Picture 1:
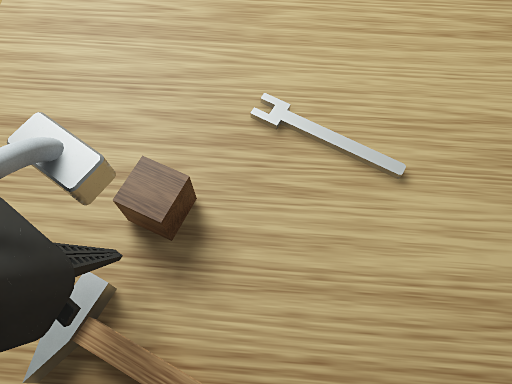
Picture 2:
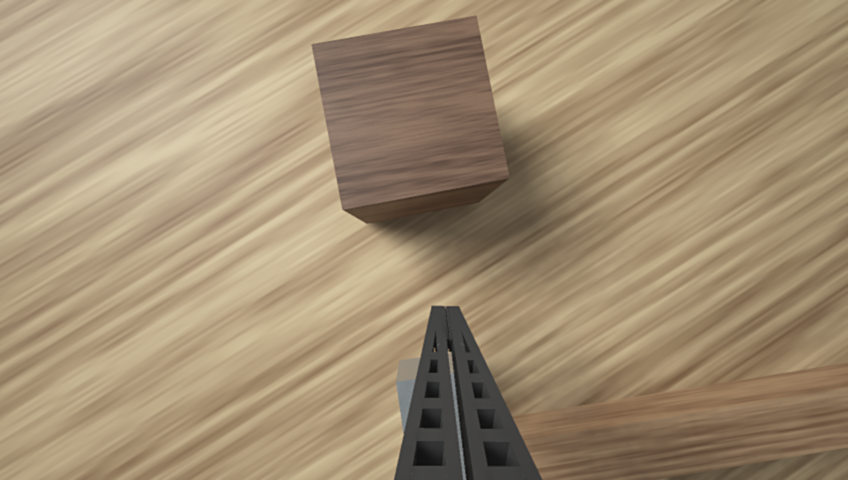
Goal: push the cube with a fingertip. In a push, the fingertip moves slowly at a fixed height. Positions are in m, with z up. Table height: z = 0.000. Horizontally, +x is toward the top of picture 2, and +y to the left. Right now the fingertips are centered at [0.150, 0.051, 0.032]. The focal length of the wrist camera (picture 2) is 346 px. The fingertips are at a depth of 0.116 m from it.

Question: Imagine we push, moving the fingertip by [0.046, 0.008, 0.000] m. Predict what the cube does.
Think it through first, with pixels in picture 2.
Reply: The push goes from [444, 311] to [420, 174].
In picture 2, it goes mostly up.
The center of mass is at [411, 138]. Projected to the push's height, it's at [411, 131].
The push's line passes through the center of mass.
Pushing up, through the center of mass, slides it with almost no turn.
Answer: It slides along with almost no turn.

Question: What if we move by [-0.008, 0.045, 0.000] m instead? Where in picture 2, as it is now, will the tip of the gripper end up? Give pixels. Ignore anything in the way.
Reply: [311, 335]
